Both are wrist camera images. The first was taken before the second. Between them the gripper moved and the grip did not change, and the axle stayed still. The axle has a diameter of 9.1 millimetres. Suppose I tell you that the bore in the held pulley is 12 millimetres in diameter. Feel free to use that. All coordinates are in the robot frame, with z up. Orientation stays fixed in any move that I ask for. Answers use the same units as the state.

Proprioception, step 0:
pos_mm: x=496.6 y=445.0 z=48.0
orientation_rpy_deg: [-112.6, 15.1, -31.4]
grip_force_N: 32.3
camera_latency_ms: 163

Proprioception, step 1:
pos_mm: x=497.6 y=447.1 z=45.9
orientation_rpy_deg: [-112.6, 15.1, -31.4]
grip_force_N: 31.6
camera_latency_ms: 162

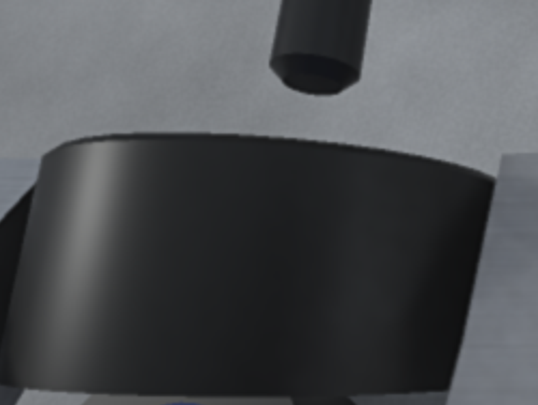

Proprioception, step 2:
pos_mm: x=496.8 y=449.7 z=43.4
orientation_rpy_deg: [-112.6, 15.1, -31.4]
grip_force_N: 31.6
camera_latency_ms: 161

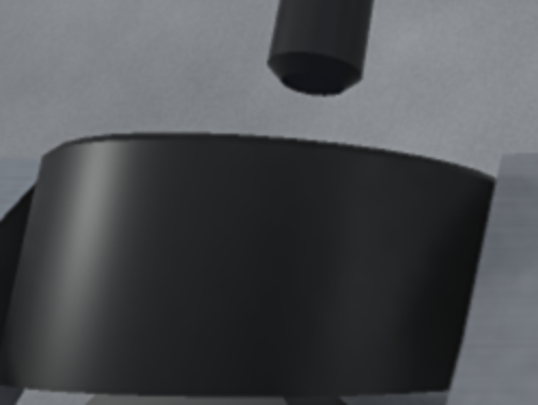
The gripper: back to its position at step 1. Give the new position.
x=497.6 y=447.1 z=45.9
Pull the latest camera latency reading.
161 ms
